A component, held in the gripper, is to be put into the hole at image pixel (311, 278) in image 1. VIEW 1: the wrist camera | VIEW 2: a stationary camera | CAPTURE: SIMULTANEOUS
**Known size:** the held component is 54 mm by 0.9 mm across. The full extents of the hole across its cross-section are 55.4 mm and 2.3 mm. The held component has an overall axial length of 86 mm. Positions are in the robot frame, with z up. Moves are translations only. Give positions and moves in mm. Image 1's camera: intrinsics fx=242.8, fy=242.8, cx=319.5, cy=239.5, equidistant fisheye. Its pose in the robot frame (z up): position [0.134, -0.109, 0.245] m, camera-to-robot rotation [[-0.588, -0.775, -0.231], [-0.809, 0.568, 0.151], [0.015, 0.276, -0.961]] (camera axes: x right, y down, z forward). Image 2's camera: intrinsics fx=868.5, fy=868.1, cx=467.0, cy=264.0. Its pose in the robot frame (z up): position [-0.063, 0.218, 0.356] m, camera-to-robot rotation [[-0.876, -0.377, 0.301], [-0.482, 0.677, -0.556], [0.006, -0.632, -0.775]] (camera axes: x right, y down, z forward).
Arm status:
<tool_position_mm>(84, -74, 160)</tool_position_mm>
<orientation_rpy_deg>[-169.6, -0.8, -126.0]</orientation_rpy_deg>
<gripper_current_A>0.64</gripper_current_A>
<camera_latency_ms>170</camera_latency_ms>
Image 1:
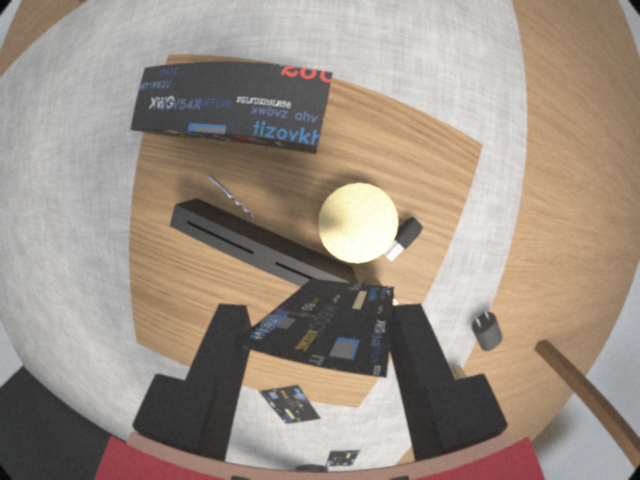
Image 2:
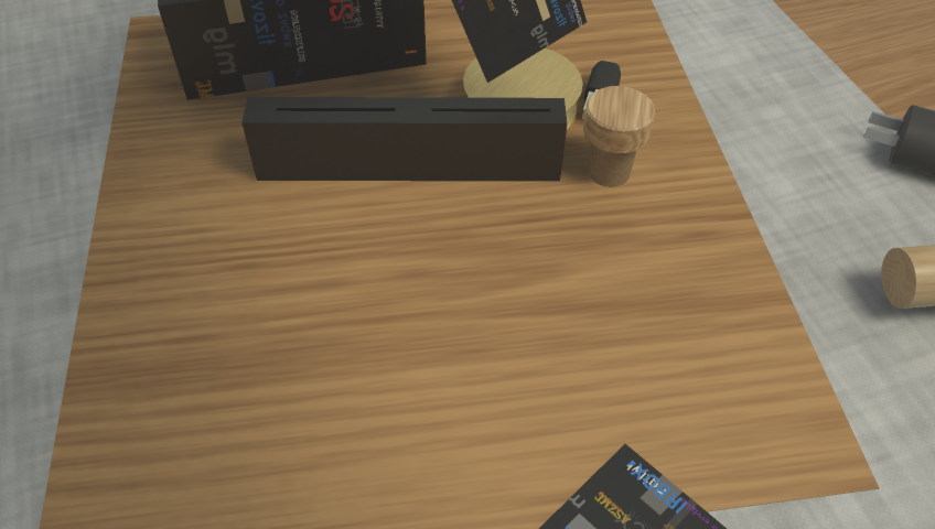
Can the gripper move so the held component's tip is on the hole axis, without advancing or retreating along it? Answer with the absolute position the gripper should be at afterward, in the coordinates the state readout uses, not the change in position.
(95, -50, 160)
